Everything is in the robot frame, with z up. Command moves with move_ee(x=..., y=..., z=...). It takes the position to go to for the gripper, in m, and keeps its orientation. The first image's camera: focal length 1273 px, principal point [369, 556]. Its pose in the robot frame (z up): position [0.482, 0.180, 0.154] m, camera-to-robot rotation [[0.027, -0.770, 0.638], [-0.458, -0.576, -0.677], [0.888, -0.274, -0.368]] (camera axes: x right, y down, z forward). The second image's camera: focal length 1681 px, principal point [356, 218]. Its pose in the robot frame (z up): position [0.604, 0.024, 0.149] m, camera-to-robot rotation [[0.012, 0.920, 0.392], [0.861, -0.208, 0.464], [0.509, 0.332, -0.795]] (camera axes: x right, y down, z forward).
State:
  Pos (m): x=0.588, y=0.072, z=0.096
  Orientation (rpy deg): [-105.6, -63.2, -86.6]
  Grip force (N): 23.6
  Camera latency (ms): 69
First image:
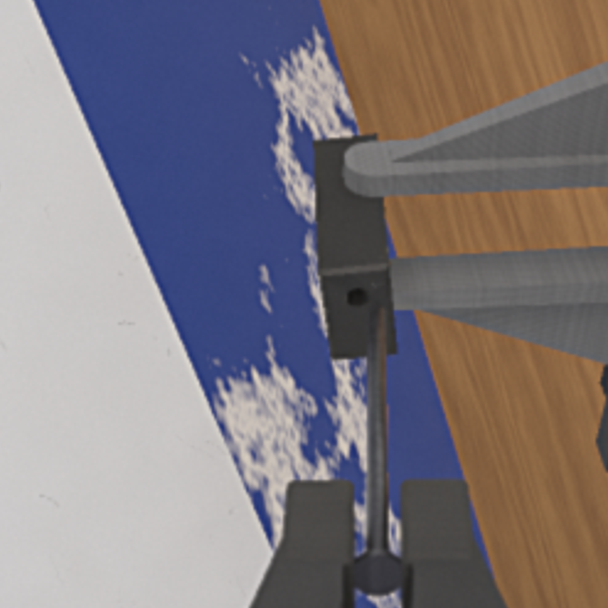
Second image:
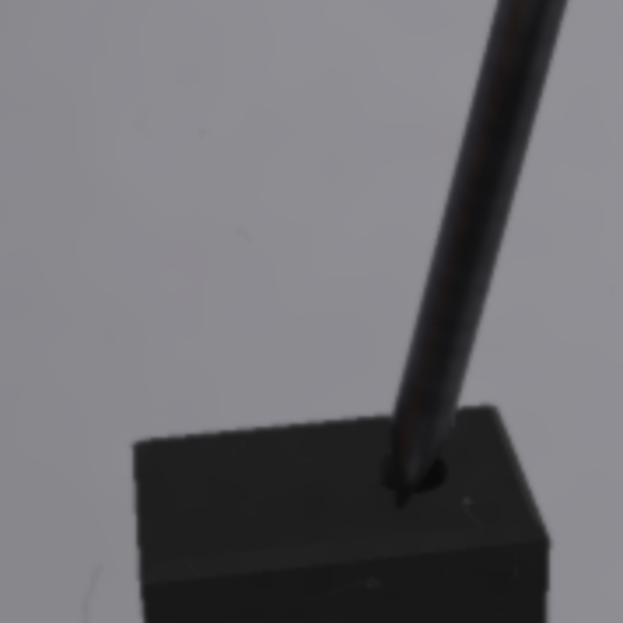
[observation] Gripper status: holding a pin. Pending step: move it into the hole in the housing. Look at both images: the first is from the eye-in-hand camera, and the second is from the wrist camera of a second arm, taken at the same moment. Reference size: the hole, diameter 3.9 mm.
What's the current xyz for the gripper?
x=0.588, y=0.072, z=0.096
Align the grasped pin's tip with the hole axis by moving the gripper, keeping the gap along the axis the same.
move_ee(x=0.588, y=0.074, z=0.094)
